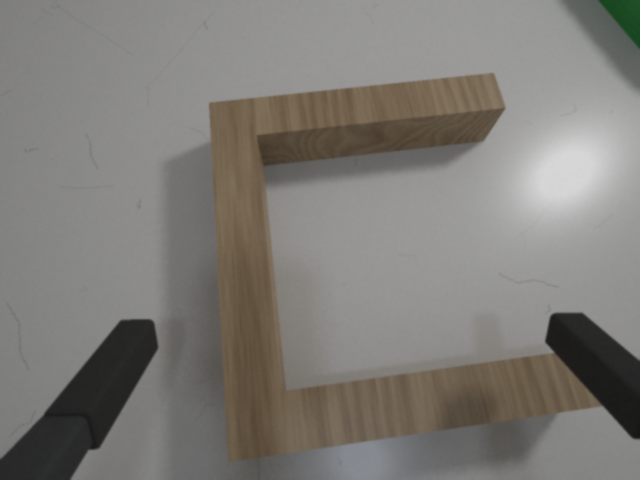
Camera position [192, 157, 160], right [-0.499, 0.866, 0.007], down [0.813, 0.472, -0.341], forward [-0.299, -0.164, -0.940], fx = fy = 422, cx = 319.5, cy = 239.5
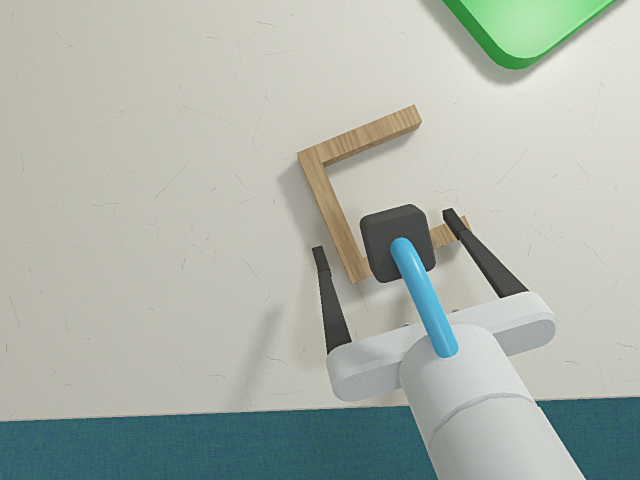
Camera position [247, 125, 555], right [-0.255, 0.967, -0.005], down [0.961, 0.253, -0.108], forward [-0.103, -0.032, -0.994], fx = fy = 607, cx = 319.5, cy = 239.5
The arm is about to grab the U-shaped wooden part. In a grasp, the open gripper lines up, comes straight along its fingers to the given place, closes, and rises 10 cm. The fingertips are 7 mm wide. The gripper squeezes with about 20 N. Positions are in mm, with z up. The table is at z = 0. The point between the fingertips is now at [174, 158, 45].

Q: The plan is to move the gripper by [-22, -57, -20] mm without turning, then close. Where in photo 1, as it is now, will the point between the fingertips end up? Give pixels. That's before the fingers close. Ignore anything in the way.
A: [235, 200]

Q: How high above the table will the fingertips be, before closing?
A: 25 mm

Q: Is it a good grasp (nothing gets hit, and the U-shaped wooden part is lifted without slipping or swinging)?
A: No

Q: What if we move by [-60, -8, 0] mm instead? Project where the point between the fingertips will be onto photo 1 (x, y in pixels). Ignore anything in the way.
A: [419, 150]

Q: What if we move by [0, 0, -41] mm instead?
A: [343, 347]

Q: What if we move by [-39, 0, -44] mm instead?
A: [390, 260]

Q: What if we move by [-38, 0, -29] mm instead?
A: [397, 248]

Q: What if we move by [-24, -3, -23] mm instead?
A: [374, 274]

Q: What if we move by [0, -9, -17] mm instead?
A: [322, 323]

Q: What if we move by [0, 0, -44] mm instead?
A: [343, 347]
